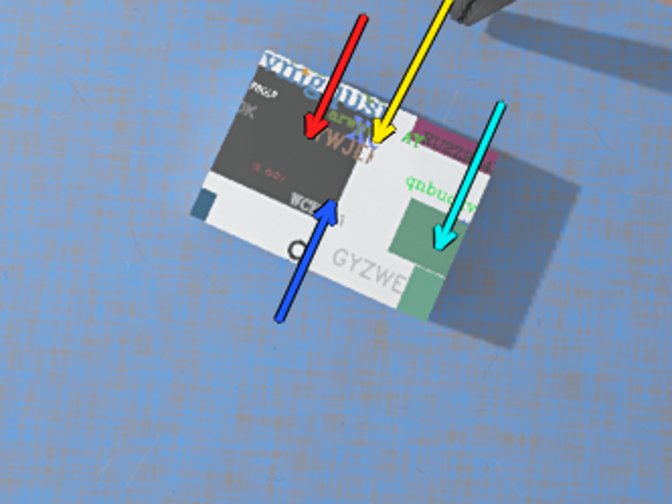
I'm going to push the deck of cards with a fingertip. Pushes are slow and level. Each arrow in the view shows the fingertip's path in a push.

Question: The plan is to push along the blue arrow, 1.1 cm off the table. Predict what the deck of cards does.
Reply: It slides along with almost no turn.
